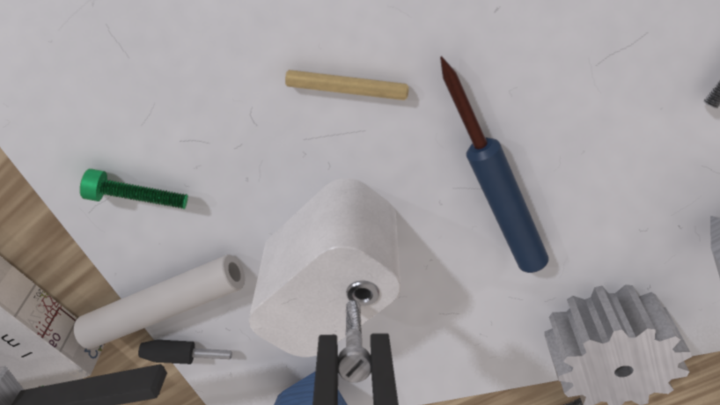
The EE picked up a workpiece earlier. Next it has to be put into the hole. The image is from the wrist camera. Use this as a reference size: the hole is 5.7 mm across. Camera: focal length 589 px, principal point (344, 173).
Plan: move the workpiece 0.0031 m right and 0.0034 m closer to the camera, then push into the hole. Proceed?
Not yet. Swing the workpiece's back end 20° farther from the camera, pivoting on its tip. Then make that move, and guide it straight in.
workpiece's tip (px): (353, 306)
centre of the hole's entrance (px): (362, 295)
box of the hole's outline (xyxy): [354, 289, 371, 301]
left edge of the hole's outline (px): (354, 294)
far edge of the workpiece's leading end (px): (353, 312)
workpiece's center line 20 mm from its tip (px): (353, 337)
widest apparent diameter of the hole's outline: 17 px
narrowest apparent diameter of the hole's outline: 12 px
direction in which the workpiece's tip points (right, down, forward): [0.00, -0.25, 0.97]
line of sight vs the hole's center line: 46°
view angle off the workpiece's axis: 27°
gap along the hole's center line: 0.0019 m
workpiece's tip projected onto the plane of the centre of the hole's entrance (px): (353, 302)
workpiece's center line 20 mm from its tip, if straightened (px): (351, 355)
